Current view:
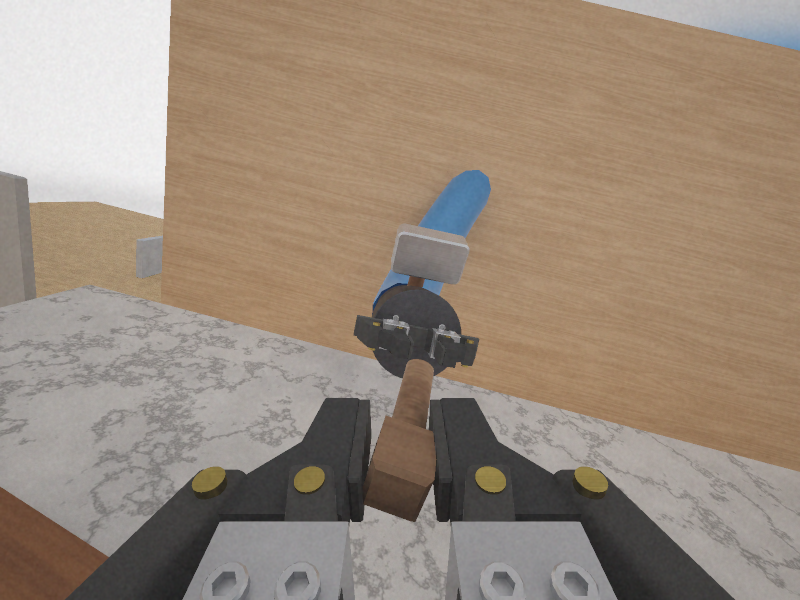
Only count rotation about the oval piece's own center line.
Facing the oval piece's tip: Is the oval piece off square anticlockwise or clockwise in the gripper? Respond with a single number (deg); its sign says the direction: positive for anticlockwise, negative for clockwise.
16

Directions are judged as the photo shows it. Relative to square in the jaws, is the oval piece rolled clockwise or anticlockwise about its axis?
clockwise
